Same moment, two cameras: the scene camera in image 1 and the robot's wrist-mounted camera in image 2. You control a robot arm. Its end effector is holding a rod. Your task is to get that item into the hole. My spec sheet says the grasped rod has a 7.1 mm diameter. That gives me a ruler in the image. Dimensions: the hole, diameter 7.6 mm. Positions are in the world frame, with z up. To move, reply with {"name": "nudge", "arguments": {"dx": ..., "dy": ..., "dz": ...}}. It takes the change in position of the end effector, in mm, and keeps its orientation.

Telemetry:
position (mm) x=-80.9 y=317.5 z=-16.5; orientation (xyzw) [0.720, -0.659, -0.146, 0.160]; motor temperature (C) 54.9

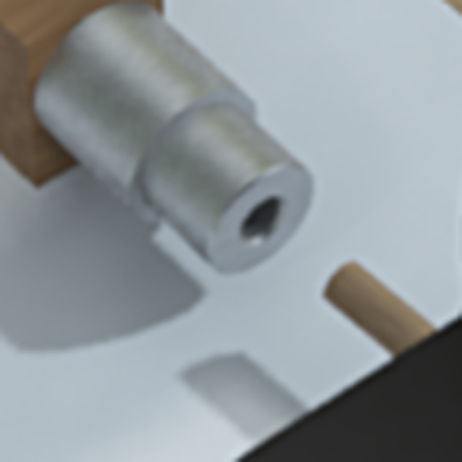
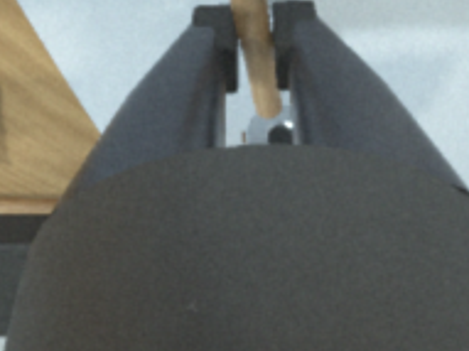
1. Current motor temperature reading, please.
54.9 C

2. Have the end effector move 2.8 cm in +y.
{"name": "nudge", "arguments": {"dx": 0.0, "dy": 28.0, "dz": 0.0}}
